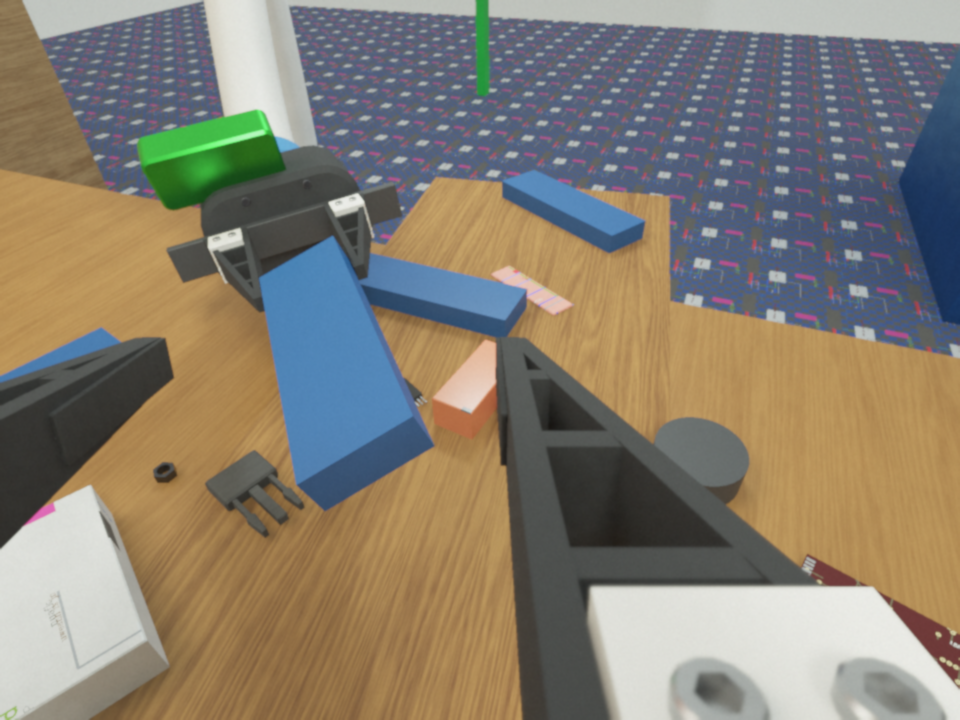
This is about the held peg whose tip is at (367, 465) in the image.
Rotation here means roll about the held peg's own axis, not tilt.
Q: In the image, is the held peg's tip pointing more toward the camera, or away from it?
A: Toward

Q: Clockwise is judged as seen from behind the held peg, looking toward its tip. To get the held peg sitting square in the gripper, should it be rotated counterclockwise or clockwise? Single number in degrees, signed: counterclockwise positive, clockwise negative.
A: 14.1

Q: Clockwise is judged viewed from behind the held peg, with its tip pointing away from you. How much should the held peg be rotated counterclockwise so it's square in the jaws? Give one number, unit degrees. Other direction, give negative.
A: 14.1

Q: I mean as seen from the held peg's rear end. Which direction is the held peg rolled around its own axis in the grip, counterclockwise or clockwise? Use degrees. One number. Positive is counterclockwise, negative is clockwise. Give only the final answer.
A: -14.1
